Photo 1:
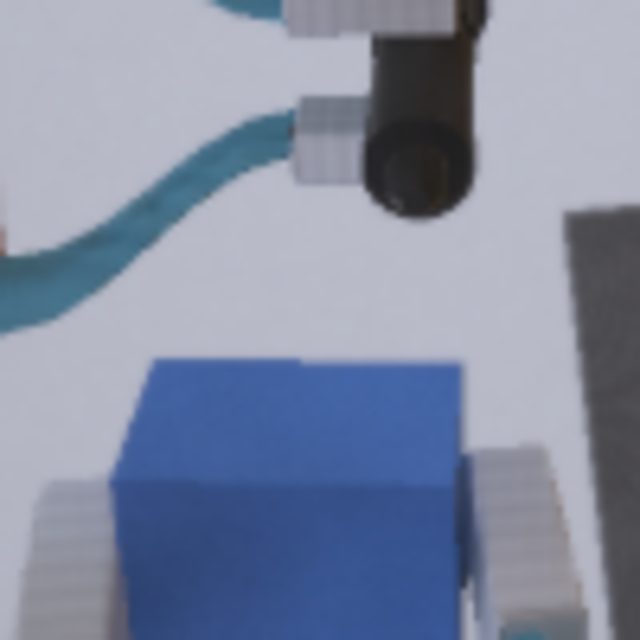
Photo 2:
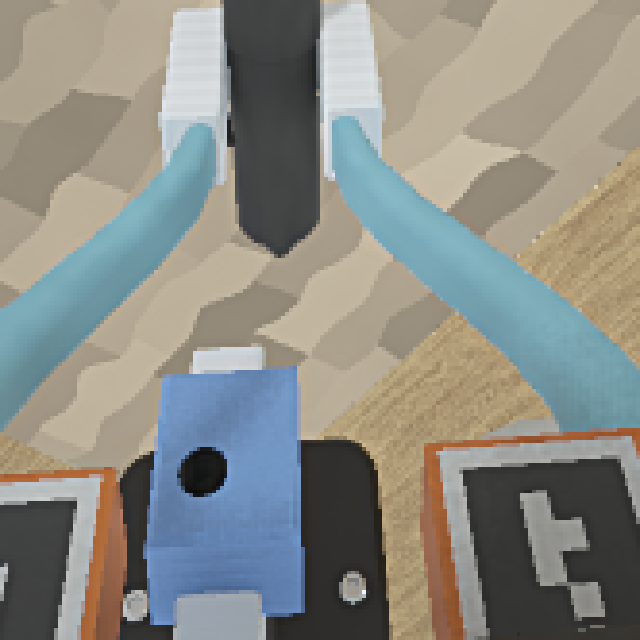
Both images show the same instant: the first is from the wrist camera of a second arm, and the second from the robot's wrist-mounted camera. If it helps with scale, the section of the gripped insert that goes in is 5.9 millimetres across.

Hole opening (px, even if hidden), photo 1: x=276, y=488
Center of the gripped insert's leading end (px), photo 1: x=416, y=203
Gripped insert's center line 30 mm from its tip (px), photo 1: x=423, y=72
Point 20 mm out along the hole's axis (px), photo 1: x=306, y=349
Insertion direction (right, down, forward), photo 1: [-0.05, 0.40, -0.92]
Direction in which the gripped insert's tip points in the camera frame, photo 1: [-0.02, 0.39, -0.92]
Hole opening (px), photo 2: x=203, y=471
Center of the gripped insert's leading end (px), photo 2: x=280, y=249
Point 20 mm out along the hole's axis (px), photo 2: x=196, y=363
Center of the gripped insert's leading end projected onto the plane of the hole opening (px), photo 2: x=284, y=396
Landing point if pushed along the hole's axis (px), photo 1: x=394, y=375
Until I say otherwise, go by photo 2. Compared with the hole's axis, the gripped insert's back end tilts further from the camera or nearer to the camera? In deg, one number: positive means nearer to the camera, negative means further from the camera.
2.1
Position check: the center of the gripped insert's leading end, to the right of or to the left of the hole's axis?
Right
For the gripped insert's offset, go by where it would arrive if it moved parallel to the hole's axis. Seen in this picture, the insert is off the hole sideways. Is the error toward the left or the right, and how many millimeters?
Toward the right, 11.6 mm
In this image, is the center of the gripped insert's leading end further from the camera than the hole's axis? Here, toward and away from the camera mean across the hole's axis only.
Yes
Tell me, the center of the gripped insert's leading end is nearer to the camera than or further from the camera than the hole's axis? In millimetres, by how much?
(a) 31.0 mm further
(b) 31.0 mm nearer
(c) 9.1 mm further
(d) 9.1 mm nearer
c
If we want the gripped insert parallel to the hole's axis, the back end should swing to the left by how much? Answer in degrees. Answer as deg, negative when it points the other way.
-0.5
